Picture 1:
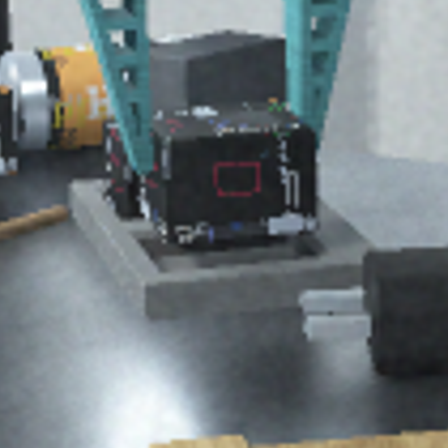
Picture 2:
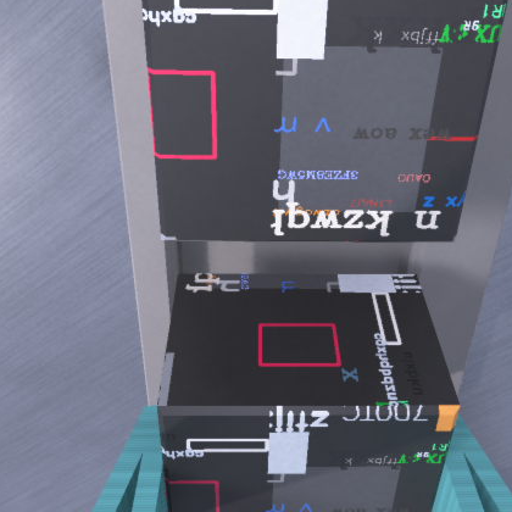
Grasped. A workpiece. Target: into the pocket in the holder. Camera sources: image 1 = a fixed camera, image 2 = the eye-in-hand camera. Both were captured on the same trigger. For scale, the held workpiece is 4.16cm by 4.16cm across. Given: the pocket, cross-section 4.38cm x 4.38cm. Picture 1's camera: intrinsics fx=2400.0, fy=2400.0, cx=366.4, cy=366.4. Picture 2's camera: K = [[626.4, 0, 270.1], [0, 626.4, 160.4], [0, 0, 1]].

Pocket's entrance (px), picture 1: [229, 243]
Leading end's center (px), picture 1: [227, 222]
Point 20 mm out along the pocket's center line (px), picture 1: [226, 172]
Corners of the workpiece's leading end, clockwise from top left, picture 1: [143, 212], [280, 199], [315, 232], [171, 246]
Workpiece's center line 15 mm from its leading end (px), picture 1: [225, 169]
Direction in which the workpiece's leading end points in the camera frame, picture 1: [0.03, 0.95, 0.30]
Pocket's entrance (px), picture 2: [290, 334]
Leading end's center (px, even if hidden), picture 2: [292, 354]
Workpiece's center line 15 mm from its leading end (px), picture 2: [297, 421]
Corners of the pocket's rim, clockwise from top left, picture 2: [175, 248], [414, 249], [386, 406], [186, 406]
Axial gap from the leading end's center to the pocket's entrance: 5.8 mm
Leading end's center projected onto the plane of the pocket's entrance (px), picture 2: [291, 331]
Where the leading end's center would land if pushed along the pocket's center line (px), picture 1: [228, 242]

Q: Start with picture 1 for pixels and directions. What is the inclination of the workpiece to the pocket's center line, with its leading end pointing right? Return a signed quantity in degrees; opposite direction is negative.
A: 0

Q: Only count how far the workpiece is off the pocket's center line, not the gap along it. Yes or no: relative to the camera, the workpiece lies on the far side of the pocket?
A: Yes

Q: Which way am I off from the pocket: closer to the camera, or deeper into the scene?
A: Deeper into the scene.
